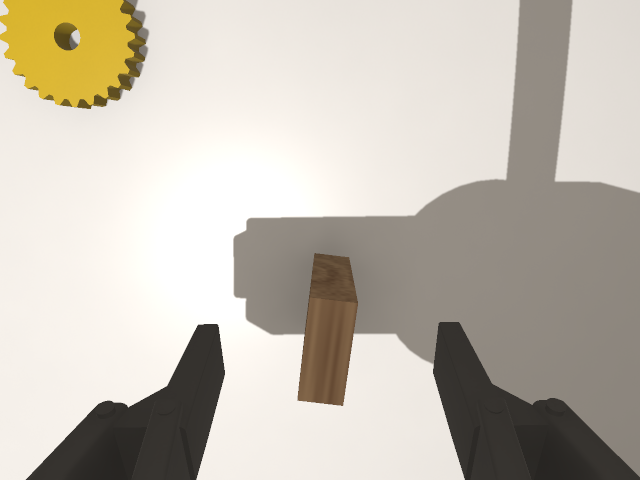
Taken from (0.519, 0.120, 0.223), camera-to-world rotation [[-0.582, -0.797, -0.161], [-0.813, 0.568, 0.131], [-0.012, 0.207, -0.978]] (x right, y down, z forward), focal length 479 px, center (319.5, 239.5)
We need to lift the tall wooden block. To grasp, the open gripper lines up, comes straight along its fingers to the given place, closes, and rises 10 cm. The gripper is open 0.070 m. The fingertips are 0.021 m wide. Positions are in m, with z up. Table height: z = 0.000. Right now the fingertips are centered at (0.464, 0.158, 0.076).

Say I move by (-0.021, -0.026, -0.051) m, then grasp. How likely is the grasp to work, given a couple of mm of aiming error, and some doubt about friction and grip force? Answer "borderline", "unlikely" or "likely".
unlikely

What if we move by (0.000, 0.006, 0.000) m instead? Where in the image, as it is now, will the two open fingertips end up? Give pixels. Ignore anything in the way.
(207, 360) and (419, 358)

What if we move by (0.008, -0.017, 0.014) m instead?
(240, 319) and (479, 317)

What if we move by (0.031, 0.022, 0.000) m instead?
(109, 315) and (325, 313)

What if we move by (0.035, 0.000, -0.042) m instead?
(190, 239) and (364, 237)
